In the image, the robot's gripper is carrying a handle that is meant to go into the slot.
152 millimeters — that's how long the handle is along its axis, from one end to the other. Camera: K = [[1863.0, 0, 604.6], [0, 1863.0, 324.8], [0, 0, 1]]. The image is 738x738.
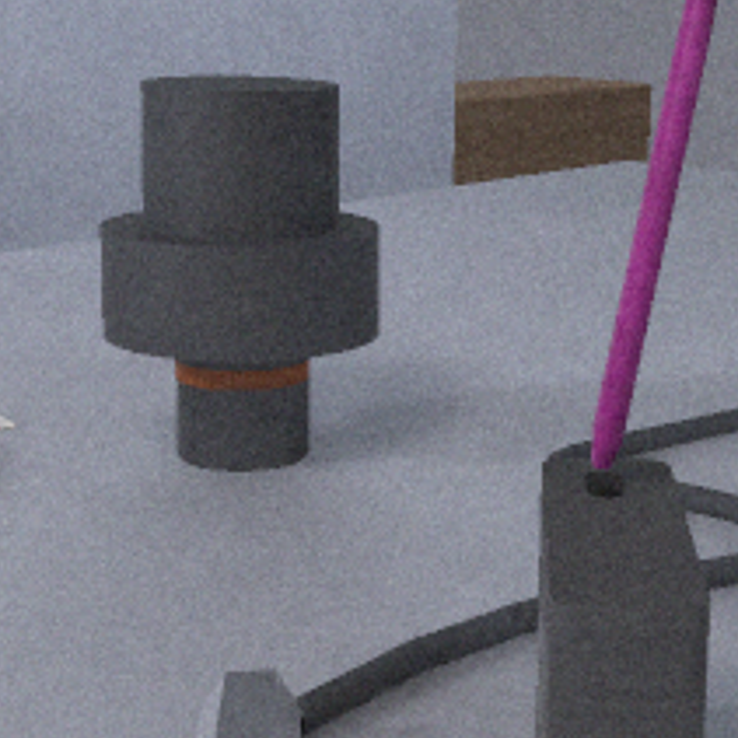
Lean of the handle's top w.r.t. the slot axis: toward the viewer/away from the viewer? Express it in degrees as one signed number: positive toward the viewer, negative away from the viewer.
-5
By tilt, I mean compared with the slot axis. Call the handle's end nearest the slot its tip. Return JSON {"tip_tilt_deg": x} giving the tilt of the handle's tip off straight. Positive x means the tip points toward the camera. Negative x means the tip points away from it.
{"tip_tilt_deg": 5}
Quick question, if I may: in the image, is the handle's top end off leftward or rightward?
It is off 10° rightward.
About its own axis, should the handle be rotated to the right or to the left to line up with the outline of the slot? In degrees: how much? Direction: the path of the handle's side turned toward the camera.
0°
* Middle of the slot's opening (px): [604, 484]
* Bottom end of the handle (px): [600, 464]
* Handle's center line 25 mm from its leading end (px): [640, 280]
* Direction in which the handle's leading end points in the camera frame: [-0.21, 0.97, 0.11]
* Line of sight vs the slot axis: 73°
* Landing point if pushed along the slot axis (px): [600, 481]
